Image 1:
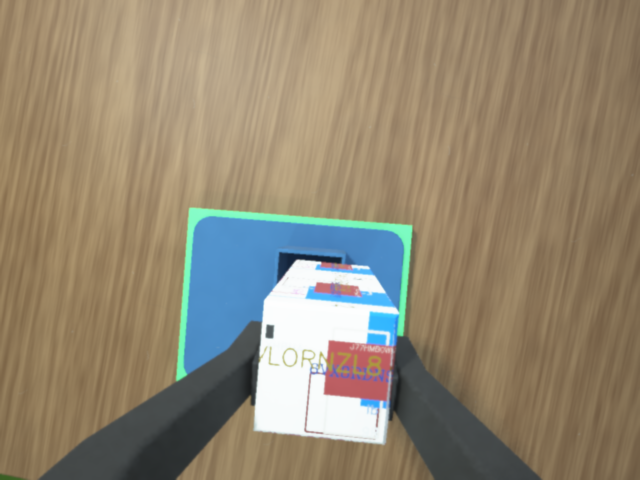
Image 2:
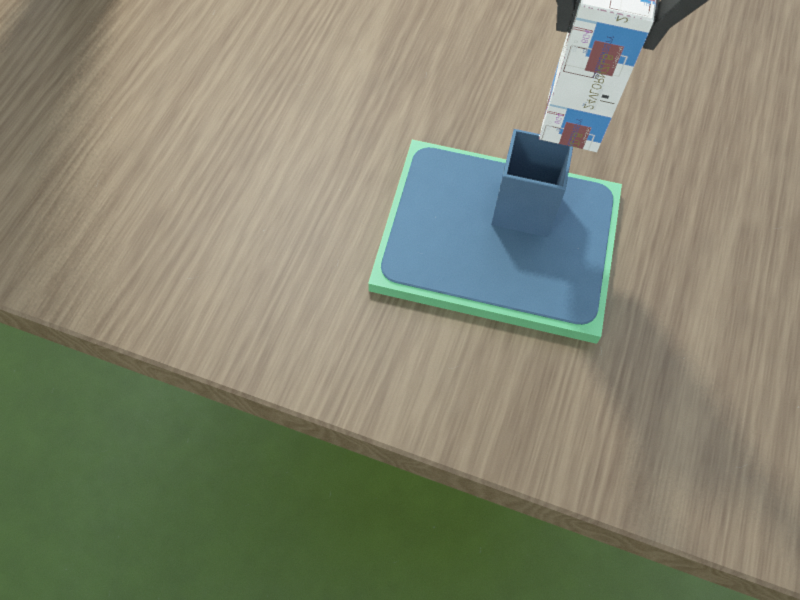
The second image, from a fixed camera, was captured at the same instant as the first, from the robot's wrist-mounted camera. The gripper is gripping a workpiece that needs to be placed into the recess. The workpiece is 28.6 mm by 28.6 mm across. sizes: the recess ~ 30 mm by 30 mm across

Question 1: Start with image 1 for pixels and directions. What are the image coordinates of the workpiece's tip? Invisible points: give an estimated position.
(329, 298)
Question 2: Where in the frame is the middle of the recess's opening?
(308, 286)
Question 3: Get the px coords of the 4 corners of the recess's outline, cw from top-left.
(279, 252), (342, 257), (337, 320), (274, 315)
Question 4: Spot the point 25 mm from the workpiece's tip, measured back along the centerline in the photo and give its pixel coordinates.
(328, 312)
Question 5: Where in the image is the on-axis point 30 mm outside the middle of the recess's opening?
(303, 295)
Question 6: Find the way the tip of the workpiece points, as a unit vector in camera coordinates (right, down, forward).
[0.03, -0.06, 1.00]
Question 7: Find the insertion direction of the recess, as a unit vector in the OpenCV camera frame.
[0.04, -0.02, 1.00]
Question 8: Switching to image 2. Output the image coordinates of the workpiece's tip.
(572, 123)
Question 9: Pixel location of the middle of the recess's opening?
(539, 158)
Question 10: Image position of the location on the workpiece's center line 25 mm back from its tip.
(584, 89)
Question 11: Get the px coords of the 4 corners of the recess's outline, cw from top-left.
(516, 131), (571, 142), (563, 186), (506, 174)
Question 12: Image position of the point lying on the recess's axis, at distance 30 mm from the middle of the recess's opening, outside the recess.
(550, 120)
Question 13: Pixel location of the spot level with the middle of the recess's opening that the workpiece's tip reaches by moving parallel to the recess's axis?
(558, 162)
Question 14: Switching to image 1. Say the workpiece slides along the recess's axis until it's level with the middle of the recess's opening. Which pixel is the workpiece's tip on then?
(330, 288)
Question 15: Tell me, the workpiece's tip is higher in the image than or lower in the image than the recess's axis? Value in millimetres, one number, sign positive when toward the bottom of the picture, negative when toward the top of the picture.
+1.1
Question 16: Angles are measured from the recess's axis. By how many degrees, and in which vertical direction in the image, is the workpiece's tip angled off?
2.5° up
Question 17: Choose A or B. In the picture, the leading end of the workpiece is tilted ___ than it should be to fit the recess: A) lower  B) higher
B
